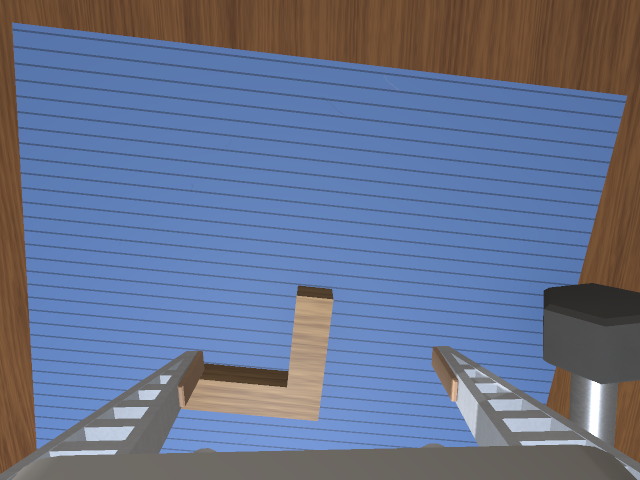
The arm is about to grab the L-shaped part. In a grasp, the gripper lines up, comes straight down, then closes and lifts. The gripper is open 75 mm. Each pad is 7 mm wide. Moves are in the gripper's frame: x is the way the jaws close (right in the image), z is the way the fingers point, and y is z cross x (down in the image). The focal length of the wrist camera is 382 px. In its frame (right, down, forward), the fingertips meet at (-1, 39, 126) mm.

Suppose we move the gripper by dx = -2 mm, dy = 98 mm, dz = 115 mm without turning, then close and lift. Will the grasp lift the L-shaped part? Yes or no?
No
